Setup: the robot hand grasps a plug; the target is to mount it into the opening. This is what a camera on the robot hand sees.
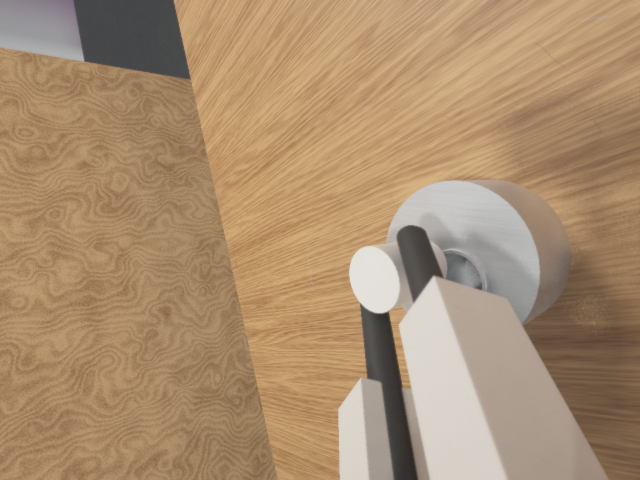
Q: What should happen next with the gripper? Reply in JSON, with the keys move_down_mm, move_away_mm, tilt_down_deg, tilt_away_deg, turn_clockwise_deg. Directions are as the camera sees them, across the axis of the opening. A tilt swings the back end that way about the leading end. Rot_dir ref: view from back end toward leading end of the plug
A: {"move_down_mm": 11.5, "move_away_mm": -7.9, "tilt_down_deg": 0, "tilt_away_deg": -2, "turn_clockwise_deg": 0}
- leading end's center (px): [424, 264]
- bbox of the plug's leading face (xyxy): [404, 239, 447, 289]
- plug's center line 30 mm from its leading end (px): [381, 277]
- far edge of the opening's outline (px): [430, 288]
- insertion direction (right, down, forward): [0.75, -0.11, 0.65]
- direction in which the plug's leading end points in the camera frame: [0.77, -0.12, 0.63]
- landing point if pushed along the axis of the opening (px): [431, 262]
